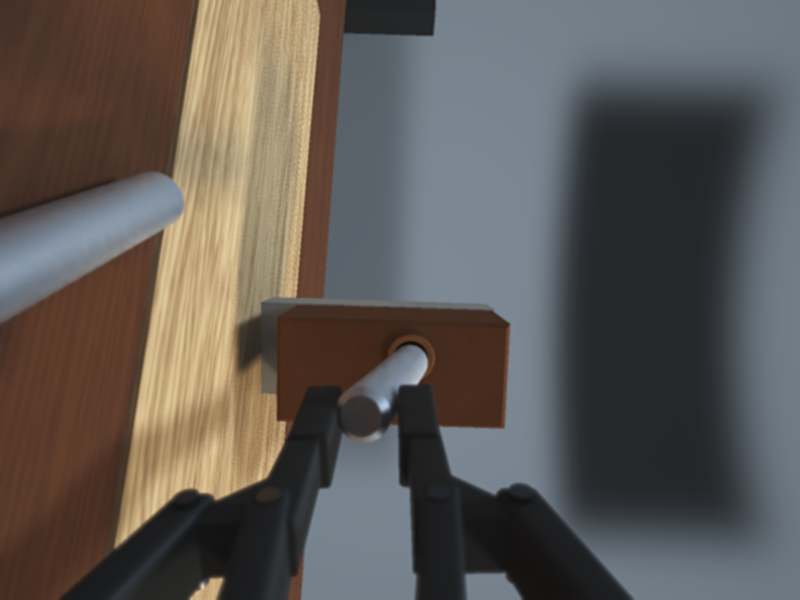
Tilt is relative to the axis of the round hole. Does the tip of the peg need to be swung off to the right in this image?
No.
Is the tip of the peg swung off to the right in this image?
Yes.
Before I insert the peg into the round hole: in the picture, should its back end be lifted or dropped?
Dropped
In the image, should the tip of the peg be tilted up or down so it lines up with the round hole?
up
